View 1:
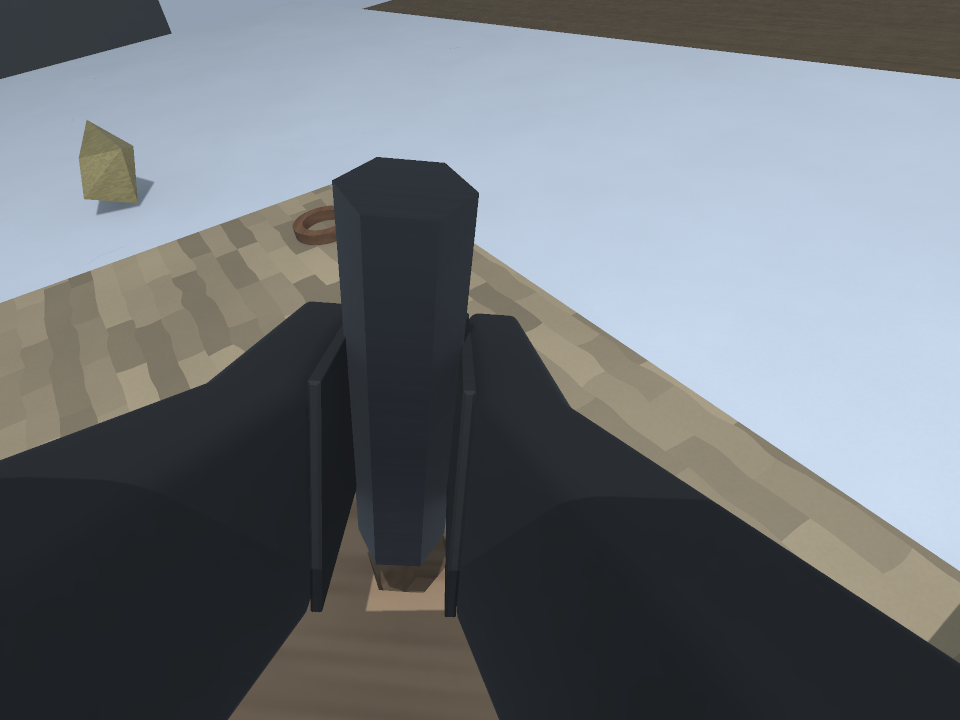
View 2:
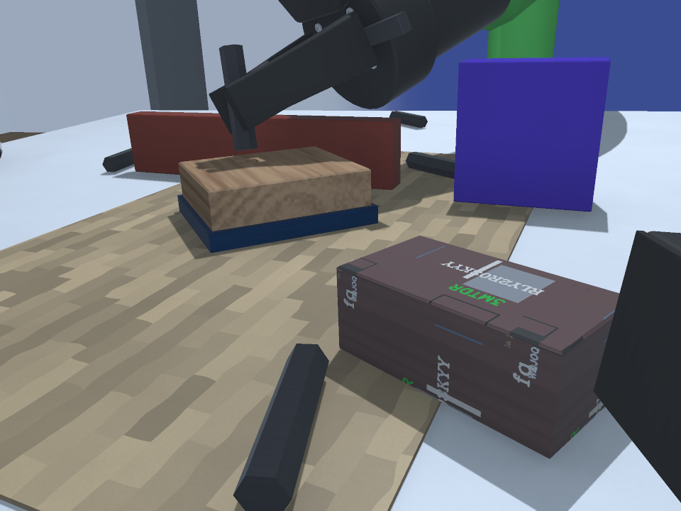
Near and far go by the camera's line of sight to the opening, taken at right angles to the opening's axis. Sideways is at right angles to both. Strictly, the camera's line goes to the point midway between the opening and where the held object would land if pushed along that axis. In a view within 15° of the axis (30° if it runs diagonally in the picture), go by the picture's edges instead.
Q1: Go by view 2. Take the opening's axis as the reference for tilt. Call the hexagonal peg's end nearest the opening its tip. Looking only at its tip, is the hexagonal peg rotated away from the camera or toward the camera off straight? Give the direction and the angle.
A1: Toward the camera, 11°
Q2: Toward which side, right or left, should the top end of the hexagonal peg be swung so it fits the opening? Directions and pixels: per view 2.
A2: right
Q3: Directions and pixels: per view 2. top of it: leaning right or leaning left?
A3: left
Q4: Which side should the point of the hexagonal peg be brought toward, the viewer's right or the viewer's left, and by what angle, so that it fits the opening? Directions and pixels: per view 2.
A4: The viewer's left, 4°
